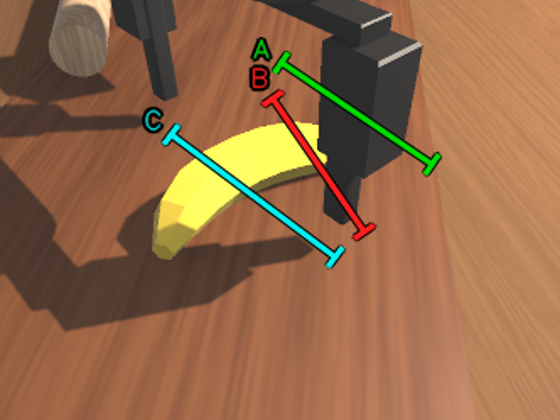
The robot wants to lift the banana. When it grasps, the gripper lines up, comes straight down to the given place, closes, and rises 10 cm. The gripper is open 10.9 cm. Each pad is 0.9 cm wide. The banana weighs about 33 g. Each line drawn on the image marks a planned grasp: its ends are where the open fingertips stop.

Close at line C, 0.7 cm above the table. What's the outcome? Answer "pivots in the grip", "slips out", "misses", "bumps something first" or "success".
success
